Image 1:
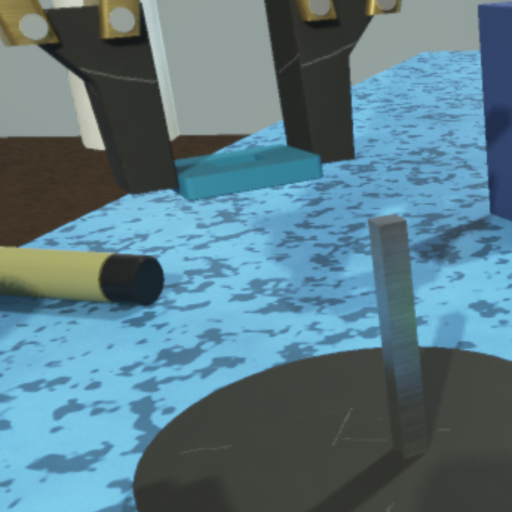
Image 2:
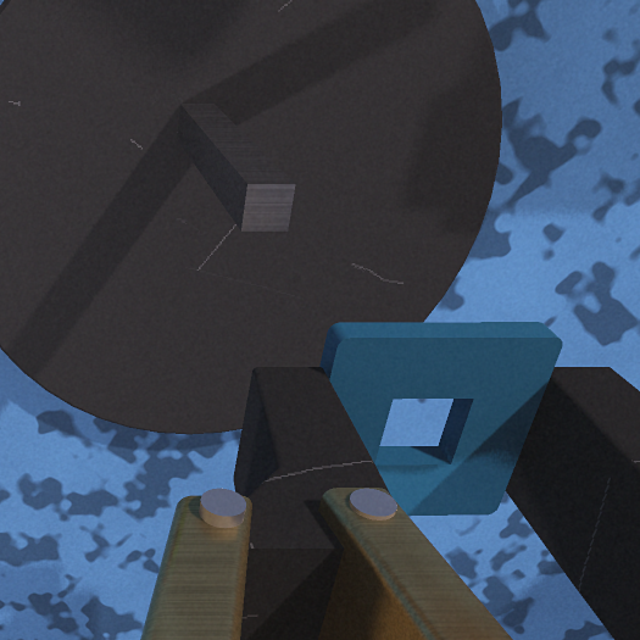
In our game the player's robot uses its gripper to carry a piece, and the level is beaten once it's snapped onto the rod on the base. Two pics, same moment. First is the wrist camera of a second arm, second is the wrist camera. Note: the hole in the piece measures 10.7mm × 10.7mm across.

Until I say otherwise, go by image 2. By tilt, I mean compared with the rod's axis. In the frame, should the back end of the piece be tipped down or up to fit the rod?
up
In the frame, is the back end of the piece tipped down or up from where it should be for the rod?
down
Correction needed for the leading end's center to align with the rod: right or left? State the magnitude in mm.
Left, 22.2 mm
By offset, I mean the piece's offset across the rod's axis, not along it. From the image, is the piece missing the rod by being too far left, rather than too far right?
No
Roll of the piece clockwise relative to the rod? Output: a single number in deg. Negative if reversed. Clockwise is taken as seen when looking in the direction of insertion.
0.0
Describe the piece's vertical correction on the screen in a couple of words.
Move it up
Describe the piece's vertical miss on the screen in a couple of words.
Too far down
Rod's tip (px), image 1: [387, 219]
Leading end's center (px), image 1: [240, 180]
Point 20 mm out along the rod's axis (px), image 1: [377, 124]
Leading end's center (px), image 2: [410, 414]
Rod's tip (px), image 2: [268, 207]
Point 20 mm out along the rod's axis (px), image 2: [310, 258]
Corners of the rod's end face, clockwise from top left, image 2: [247, 183], [295, 183], [287, 231], [241, 231]
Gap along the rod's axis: 6.9 mm
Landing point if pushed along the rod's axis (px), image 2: [392, 391]
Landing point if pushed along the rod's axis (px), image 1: [245, 211]
